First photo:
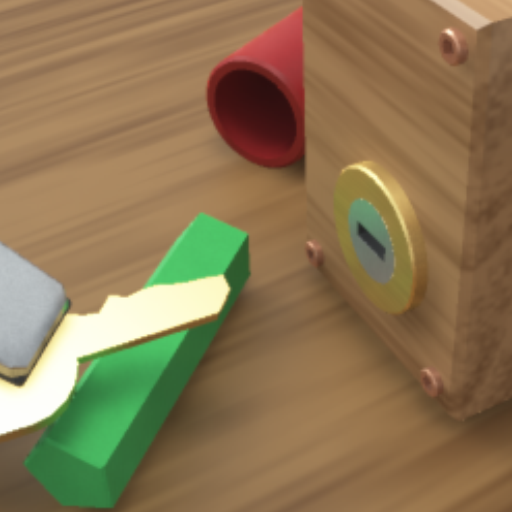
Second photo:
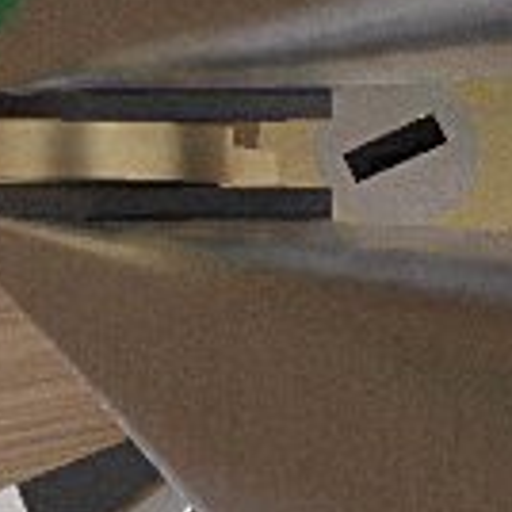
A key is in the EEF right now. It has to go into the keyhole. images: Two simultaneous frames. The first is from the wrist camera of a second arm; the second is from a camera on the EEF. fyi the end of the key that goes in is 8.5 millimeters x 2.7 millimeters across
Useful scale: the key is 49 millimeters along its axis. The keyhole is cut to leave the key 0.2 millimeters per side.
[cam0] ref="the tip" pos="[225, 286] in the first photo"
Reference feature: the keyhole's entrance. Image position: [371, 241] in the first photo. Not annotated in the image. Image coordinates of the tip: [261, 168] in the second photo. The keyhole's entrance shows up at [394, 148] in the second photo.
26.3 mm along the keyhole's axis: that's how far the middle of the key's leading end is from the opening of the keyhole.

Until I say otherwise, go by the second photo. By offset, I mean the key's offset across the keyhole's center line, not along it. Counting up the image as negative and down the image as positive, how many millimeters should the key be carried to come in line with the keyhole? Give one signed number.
-1.7 mm

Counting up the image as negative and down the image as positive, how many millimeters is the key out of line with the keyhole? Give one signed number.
+1.7 mm

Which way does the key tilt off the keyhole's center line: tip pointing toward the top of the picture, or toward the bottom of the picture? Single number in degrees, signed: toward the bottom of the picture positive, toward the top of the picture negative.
+2

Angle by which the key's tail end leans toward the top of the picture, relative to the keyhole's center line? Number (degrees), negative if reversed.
+2

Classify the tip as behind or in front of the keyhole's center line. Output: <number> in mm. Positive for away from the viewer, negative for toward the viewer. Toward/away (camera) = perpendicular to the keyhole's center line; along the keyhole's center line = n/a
+0.1

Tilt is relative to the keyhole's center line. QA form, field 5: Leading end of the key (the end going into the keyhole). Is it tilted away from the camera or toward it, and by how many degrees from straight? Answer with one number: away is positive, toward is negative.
2°

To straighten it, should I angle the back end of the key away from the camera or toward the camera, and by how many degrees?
Away from the camera, 2 degrees

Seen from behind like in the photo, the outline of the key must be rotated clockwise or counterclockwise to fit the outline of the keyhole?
counterclockwise
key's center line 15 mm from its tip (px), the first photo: [133, 315]
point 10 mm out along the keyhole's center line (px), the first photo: [317, 259]
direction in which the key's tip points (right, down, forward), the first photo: [0.91, -0.27, 0.31]
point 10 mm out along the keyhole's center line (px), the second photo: [346, 148]
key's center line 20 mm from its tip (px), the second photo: [148, 161]
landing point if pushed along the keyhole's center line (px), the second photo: [393, 166]
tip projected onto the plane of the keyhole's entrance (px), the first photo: [373, 236]

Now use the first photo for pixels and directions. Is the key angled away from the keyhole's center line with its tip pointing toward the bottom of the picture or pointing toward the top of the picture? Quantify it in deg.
down, 1°
